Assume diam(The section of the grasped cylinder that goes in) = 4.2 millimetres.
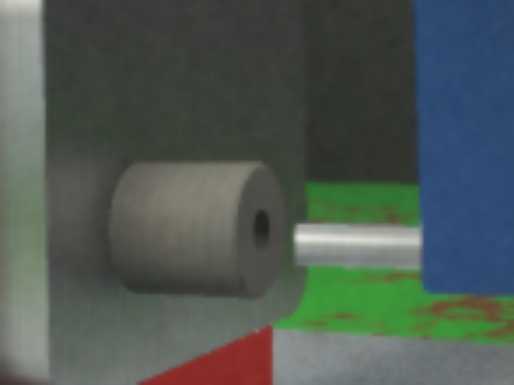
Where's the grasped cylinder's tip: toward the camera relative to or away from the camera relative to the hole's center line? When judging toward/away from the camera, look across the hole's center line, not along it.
toward

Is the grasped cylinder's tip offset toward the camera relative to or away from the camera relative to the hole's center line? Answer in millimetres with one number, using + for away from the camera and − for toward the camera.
-2.6

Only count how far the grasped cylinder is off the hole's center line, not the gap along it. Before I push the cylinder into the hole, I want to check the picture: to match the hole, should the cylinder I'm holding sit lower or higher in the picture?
higher

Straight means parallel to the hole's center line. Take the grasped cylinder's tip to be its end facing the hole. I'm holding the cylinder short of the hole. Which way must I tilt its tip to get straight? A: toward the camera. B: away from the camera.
B

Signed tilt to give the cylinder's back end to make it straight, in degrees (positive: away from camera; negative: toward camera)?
-18.6°

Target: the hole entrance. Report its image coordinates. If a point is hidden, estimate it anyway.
(261, 230)

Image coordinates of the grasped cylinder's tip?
(296, 244)

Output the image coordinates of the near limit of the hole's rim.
(252, 230)

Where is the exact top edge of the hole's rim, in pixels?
(262, 208)

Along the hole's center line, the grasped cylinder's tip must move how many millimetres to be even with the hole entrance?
4.9 mm

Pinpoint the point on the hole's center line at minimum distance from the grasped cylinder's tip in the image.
(305, 232)

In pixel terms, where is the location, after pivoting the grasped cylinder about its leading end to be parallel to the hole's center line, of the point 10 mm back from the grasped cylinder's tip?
(392, 247)

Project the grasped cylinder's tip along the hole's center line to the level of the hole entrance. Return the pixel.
(251, 242)
